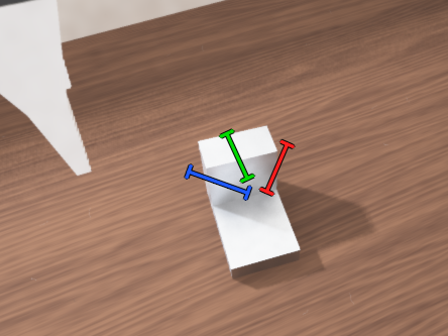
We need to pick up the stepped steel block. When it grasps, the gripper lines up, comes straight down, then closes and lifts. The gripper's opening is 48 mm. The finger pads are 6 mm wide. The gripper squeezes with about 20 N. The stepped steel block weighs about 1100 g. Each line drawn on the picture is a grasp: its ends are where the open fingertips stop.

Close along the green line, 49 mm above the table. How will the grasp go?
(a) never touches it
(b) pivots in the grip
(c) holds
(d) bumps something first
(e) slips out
c
